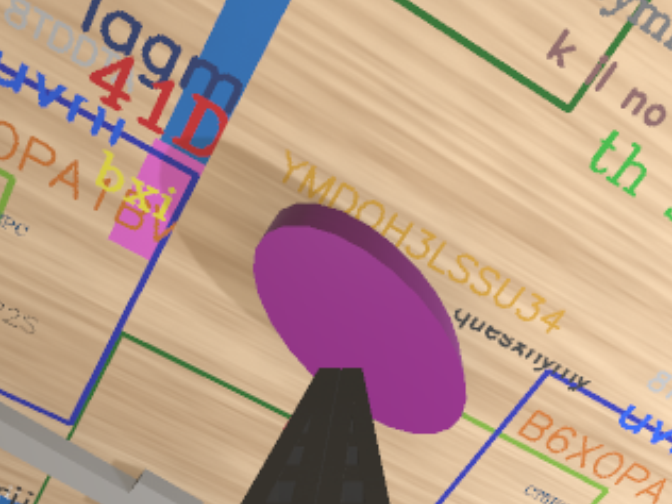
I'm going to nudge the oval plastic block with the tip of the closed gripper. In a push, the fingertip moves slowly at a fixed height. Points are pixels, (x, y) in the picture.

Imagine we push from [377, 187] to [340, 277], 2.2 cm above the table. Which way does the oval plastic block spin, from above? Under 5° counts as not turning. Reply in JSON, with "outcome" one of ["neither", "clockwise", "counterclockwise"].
{"outcome": "counterclockwise"}
